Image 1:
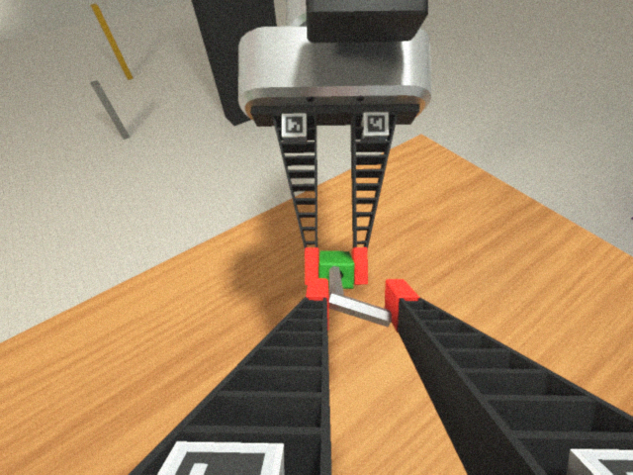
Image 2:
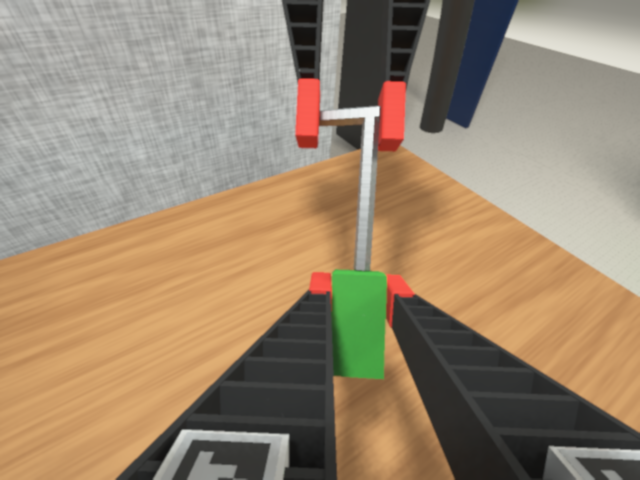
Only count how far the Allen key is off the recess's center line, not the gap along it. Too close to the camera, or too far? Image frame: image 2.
Too close.

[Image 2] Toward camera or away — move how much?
3.0 mm away from the camera.

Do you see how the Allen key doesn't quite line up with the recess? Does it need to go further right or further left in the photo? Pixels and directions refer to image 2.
It needs to go further left.

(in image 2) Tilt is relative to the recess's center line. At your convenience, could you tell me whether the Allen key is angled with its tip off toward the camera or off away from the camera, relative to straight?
Away

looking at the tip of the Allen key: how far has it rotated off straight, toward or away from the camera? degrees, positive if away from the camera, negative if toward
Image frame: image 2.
+3°

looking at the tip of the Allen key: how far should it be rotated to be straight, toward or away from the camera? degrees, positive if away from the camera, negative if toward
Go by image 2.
-3°
